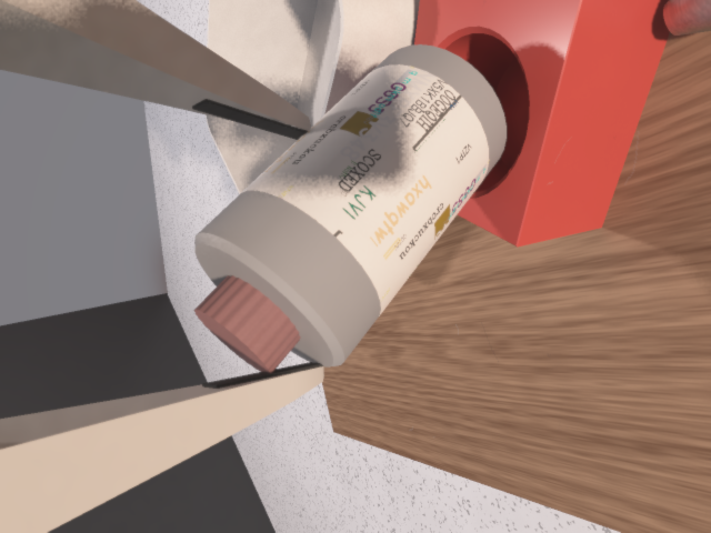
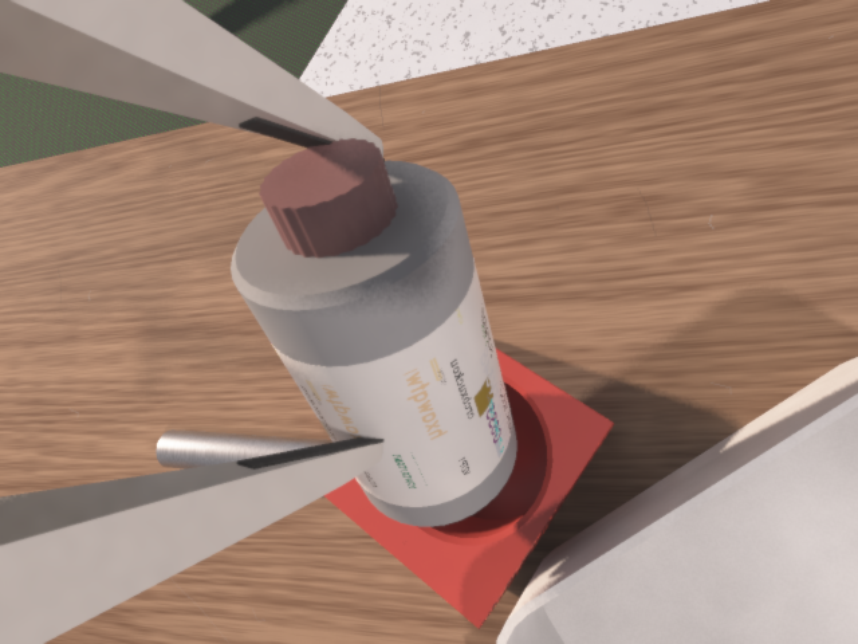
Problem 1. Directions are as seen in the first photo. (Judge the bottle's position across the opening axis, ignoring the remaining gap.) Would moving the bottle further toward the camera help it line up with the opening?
No
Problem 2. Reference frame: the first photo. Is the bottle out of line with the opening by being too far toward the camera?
Yes
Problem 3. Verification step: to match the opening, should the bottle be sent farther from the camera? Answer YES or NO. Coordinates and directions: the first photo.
YES
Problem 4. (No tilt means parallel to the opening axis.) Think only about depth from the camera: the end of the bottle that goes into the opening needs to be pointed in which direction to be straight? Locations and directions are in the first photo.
Toward the camera
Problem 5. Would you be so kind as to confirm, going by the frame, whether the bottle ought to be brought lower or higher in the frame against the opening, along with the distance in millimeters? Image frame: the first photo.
Lower, 1.3 mm
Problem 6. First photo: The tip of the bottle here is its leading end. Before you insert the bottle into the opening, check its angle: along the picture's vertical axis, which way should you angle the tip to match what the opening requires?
Down
